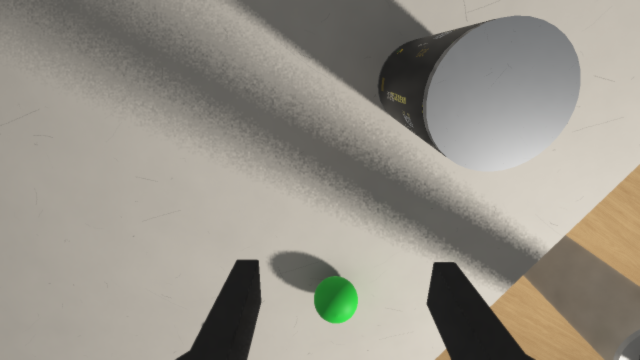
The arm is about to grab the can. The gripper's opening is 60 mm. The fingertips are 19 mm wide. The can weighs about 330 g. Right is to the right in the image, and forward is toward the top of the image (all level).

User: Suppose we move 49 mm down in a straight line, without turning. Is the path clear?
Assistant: Yes
